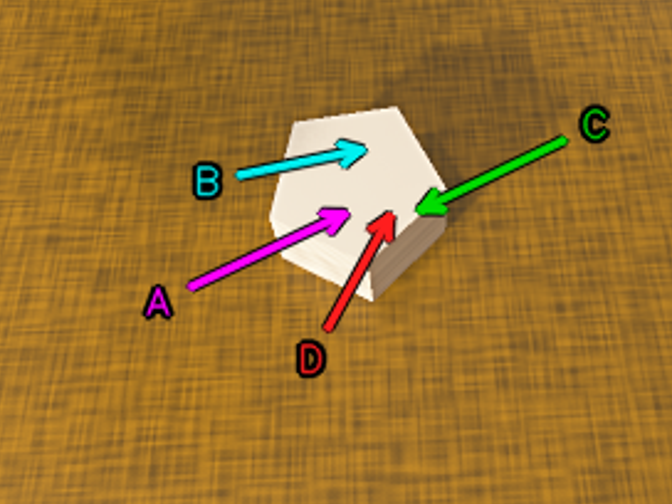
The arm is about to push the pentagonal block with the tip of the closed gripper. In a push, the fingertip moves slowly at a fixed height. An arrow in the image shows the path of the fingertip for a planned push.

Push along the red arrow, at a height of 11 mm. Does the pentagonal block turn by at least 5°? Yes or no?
Yes
